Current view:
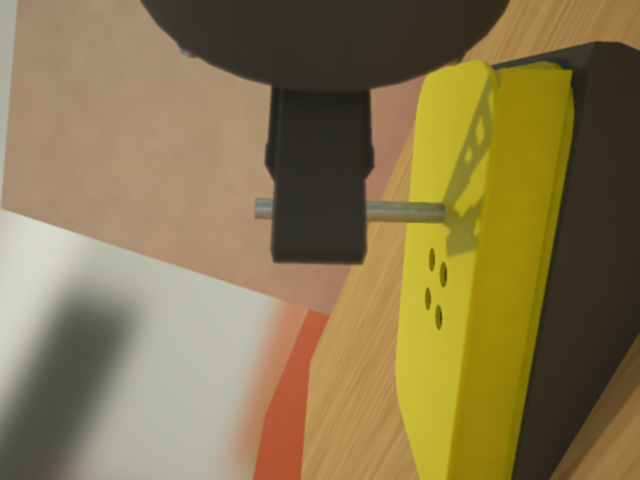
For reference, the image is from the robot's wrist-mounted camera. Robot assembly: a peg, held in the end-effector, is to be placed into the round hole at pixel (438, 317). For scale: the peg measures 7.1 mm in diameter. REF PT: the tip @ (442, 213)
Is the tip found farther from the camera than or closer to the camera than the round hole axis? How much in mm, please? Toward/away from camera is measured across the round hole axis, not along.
Closer, 3.6 mm
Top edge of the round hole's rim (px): (438, 304)
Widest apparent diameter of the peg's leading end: 21 px
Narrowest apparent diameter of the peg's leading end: 6 px
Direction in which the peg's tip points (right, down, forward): [1.00, 0.02, 0.02]
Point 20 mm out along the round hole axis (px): (380, 316)

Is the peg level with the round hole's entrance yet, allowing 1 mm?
Yes
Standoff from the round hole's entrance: 0.1 mm
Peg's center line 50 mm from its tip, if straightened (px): (294, 209)
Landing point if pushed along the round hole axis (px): (442, 213)
